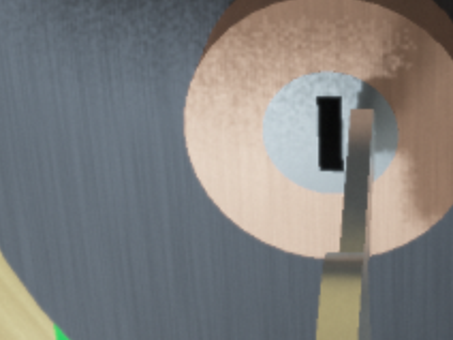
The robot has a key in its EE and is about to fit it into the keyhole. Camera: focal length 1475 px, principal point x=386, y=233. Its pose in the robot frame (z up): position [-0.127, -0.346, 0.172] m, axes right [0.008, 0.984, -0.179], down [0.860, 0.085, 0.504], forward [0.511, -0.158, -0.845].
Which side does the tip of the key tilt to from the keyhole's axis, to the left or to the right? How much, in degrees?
left, 3 degrees
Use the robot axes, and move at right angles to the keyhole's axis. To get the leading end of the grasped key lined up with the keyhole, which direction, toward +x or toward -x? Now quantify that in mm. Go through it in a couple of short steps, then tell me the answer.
Move to the right ≈ -3.4 mm, along [0.17, 0.98, -0.13]
Move away from the viewer ≈ 2.2 mm, along [0.99, -0.17, 0.02]
x: -3.4 × 0.17 + 2.2 × 0.99 = 1.6 mm
So: +x, 1.6 mm
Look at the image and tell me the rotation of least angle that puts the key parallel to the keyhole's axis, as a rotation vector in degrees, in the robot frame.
[1, -13, 2]
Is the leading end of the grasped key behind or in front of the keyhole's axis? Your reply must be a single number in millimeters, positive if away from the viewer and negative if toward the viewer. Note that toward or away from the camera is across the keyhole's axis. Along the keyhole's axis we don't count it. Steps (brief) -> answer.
Tip at x=364, y=123, keyhole at x=330, y=134
Gap along the axis ≈ 0.5 mm
Pushed straight in, it lands at x=364, y=121
Its miss has a component of 18.5 px toward the viewer
Scale that way ≈ 8.29 px/mm
Offset = 18.5 / 8.29 = 2.2 mm
So: -2.2
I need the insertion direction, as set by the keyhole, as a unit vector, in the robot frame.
[0.00, -0.13, -0.99]
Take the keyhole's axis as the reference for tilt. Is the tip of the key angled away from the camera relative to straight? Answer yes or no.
no
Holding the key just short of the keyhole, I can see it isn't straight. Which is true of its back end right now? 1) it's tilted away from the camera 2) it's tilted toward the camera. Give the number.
1
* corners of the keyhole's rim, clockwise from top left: x=316, y=95, x=341, y=95, x=343, y=171, x=319, y=171
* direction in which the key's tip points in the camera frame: [0.03, -0.69, 0.72]
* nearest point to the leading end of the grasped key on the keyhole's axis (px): x=329, y=136
